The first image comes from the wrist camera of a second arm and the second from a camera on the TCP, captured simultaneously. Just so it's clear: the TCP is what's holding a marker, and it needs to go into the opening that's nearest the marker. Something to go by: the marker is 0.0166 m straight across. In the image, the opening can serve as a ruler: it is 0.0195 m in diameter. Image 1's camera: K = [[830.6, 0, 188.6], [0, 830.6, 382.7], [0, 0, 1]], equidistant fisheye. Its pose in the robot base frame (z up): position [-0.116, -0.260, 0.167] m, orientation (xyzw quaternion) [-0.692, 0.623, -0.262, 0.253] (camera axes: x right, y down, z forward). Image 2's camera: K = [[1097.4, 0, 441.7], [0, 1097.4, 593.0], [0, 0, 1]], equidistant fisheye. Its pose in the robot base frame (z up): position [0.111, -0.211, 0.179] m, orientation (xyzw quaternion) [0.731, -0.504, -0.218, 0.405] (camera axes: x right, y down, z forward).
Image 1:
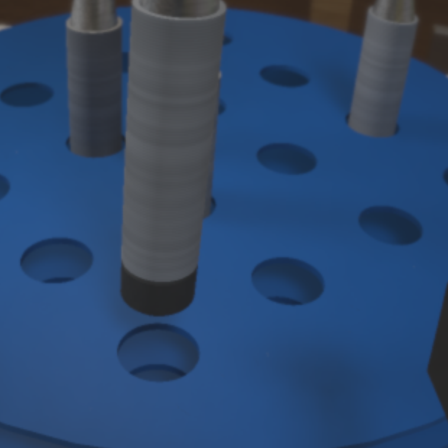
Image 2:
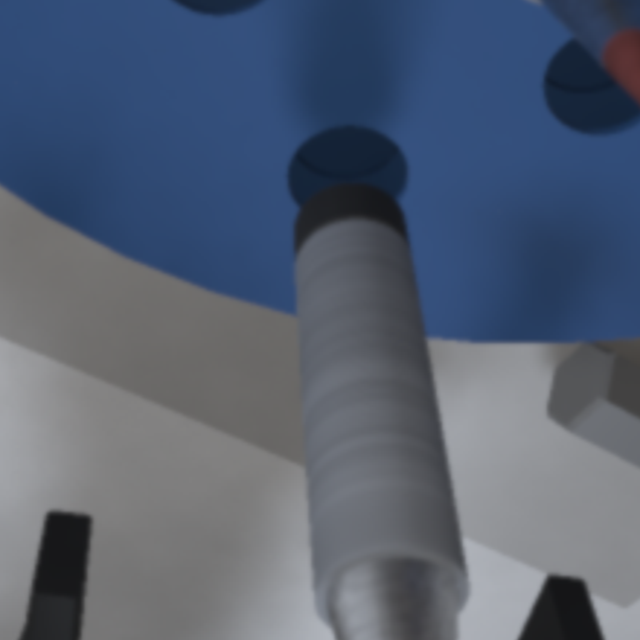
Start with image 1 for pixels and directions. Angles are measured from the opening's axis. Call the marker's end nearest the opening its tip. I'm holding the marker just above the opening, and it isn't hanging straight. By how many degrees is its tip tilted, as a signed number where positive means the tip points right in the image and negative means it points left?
-1.8°

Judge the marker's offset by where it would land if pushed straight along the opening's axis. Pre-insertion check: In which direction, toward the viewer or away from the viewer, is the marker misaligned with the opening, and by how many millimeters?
Away from the viewer, 2 mm

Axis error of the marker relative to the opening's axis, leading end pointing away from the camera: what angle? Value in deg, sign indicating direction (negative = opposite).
-0.9
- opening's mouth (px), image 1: (158, 351)
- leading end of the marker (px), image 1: (157, 294)
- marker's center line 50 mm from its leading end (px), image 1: (172, 92)
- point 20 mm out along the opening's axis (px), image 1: (160, 287)
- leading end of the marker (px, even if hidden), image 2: (349, 225)
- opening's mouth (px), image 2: (348, 177)
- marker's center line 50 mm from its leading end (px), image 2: (377, 473)
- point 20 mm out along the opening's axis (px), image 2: (351, 250)
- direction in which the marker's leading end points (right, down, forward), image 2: [-0.12, -0.81, 0.58]
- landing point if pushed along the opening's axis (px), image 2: (346, 167)
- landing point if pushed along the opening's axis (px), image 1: (155, 346)
